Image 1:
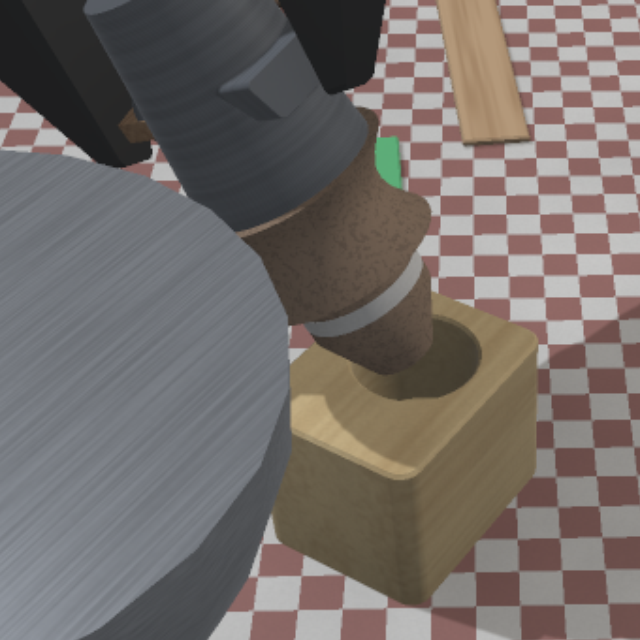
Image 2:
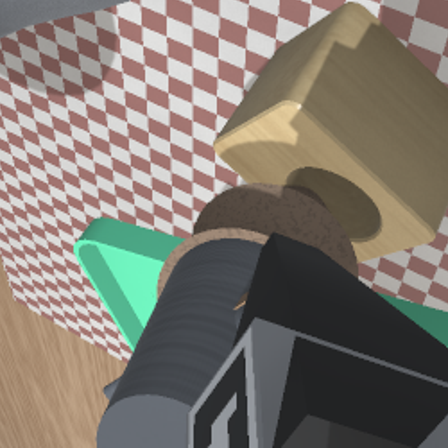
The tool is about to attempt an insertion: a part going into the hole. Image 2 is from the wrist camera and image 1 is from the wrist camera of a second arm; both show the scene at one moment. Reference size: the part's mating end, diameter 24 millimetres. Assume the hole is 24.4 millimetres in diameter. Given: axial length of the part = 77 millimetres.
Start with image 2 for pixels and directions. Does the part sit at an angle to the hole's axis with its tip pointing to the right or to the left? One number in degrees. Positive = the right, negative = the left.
-1

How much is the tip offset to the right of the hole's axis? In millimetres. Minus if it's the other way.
-5.8

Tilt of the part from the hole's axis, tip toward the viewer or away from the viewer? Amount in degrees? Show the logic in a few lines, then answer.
If it were straight, the part would be seen about 59° from end-on
It's seen about 33° from end-on
Its rear end leans 59 - 33 = 26° toward the viewer, so its tip points away from the viewer
Answer: away, 26°
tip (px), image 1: (402, 351)
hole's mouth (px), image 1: (414, 355)
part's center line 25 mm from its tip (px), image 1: (332, 244)
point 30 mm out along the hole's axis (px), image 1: (404, 224)
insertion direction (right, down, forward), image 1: [-0.01, 0.68, 0.74]
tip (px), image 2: (299, 210)
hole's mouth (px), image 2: (330, 205)
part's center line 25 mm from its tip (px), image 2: (268, 269)
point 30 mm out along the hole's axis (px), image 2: (274, 312)
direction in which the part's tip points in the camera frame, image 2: [0.30, -0.28, 0.91]
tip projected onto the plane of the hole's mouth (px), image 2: (310, 191)
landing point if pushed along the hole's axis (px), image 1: (404, 375)
